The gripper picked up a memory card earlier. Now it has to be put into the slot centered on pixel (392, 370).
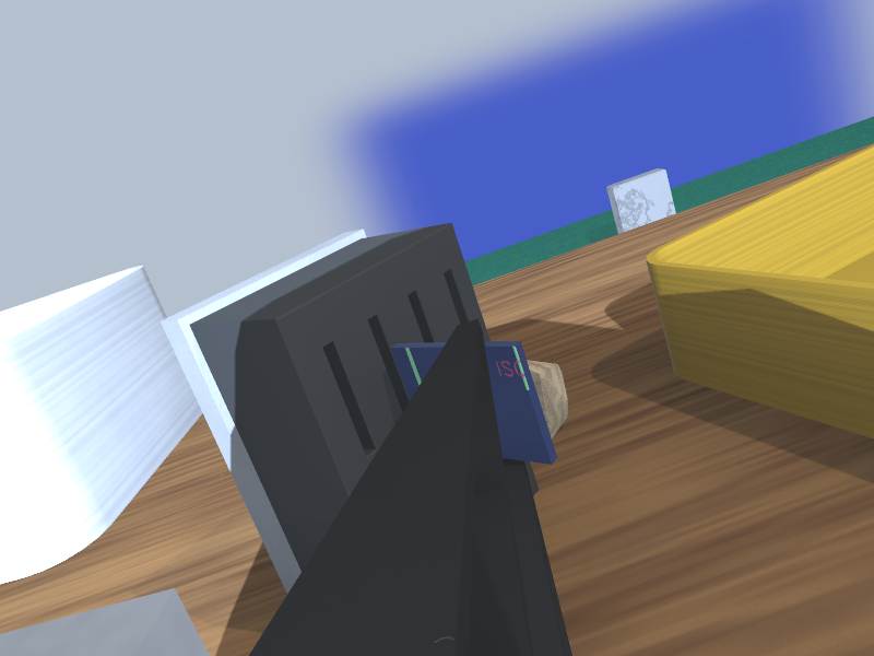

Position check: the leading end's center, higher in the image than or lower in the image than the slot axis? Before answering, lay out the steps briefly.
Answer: Leading end at [412, 396], slot at [392, 370]
Gap along the axis ≈ 4.1 mm
Pushed straight in, it lands at [398, 396]
Its miss has a component of 25.6 px toward the bottom of the picture
Scale that way ≈ 4.73 px/mm
Offset = 25.6 / 4.73 = 5.4 mm
=> lower
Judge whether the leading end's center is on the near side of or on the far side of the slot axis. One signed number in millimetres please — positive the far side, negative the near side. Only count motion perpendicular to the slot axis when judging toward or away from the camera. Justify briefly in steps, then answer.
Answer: Leading end at [412, 396], slot at [392, 370]
Gap along the axis ≈ 4.1 mm
Pushed straight in, it lands at [398, 396]
Its miss has a component of 7.0 px to the far side
Scale that way ≈ 3.46 px/mm
Offset = 7.0 / 3.46 = 2.0 mm
=> 2.0
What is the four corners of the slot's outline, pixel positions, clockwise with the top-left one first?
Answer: [368, 320], [377, 314], [415, 417], [407, 424]
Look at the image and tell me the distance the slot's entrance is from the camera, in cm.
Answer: 15.2 cm
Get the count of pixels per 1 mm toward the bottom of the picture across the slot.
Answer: 4.7
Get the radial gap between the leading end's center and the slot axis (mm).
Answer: 5.8
